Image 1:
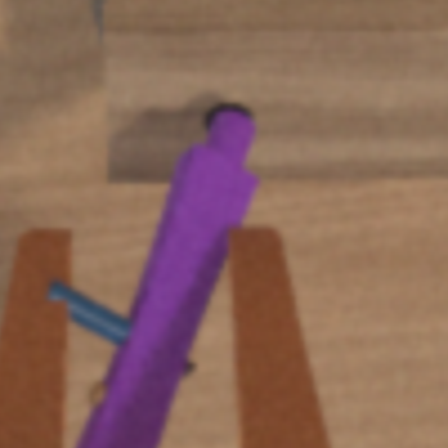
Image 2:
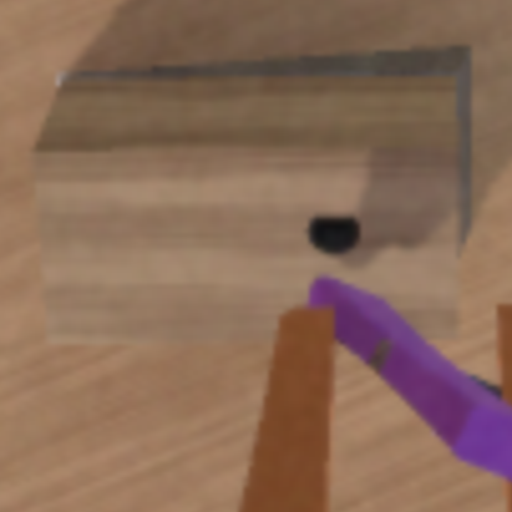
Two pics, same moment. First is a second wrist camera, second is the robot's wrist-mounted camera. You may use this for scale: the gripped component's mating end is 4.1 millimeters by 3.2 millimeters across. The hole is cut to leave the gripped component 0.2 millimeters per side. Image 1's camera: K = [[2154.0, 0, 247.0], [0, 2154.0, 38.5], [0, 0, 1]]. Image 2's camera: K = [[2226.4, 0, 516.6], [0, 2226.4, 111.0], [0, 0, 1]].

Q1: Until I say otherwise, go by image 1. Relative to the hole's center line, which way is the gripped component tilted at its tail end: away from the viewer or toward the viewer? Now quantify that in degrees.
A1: away, 10°

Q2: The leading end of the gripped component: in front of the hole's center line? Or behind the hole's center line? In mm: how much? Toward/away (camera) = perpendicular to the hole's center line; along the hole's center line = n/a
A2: in front, 4 mm

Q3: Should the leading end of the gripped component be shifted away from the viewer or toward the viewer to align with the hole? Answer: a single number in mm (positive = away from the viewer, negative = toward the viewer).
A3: 4

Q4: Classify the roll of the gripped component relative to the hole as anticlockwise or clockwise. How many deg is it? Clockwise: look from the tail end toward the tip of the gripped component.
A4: Unclear from this view: somewhere between 50° clockwise and 20° clockwise. I'd look again from closer, or from another side.
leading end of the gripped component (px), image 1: x=235, y=123
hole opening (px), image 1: x=228, y=120
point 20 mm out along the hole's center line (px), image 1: x=236, y=278
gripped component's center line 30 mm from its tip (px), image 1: x=134, y=401
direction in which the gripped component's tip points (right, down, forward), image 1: [0.28, -0.76, 0.58]
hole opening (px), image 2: x=333, y=231
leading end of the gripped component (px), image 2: x=328, y=294
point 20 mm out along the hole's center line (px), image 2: x=326, y=330
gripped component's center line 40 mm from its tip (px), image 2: x=478, y=423
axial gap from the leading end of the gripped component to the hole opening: 5 mm
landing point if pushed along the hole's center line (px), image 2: x=330, y=272
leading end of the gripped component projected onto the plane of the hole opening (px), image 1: x=233, y=89

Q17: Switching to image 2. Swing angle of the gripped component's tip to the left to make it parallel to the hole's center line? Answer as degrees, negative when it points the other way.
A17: -17

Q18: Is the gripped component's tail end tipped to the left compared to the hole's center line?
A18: no

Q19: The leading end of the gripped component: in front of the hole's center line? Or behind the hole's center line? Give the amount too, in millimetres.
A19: behind, 4 mm

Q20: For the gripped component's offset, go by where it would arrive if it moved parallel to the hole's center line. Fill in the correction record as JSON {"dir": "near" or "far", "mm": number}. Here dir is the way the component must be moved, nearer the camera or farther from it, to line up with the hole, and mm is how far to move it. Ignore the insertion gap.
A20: {"dir": "near", "mm": 4}
